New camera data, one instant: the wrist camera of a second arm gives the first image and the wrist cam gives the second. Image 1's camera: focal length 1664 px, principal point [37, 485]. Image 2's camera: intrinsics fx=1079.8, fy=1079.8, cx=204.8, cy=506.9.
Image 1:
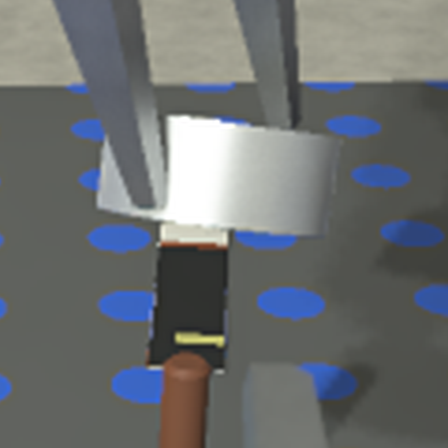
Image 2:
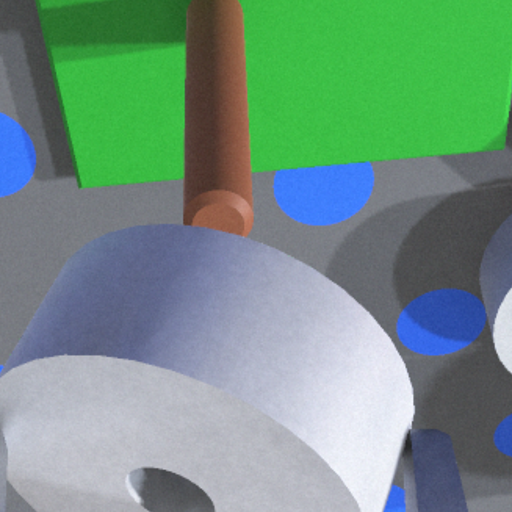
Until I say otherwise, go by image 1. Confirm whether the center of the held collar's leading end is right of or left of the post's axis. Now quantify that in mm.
Right, 2.9 mm

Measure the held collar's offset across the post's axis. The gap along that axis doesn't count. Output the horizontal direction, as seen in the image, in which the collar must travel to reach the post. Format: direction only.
left

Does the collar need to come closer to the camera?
No.

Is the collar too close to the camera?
Yes.

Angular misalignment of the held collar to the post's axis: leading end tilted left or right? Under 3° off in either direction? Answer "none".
Left

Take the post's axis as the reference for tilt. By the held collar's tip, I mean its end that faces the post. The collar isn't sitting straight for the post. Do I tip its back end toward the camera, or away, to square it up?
Toward

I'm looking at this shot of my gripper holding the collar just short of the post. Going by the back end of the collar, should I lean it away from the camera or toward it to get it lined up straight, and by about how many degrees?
Toward the camera, 21.1°
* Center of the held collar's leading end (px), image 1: [210, 221]
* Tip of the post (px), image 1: [187, 361]
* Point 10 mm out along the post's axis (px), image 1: [189, 317]
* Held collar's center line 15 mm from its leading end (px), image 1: [222, 140]
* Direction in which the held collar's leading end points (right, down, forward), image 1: [-0.12, 0.97, 0.22]
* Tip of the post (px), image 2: [218, 225]
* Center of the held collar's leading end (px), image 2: [227, 371]
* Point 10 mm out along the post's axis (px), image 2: [219, 273]
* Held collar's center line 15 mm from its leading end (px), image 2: [180, 474]
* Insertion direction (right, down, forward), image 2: [0.00, -0.78, 0.62]
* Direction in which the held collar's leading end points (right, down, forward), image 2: [0.35, -0.80, 0.49]
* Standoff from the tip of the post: 31.7 mm
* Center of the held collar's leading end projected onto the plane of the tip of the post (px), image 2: [223, 202]
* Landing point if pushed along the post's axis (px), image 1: [201, 368]

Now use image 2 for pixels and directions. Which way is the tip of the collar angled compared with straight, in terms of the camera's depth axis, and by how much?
Toward the camera, 6.4°

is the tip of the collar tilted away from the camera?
no
